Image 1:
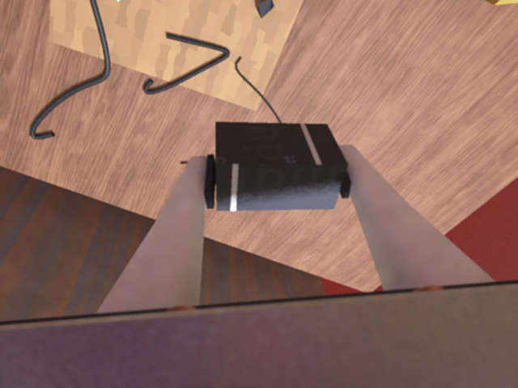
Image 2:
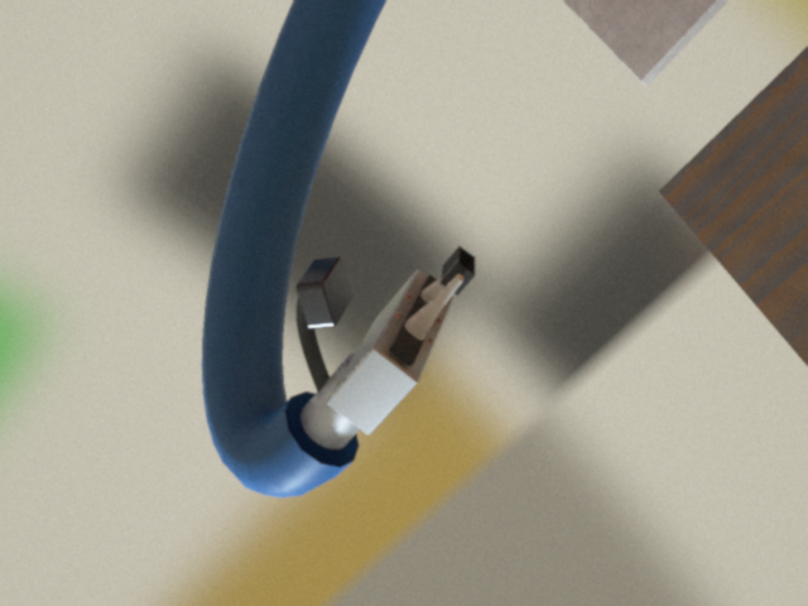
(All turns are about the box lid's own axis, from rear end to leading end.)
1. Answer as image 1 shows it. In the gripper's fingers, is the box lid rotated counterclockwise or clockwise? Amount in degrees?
Clockwise, 8°
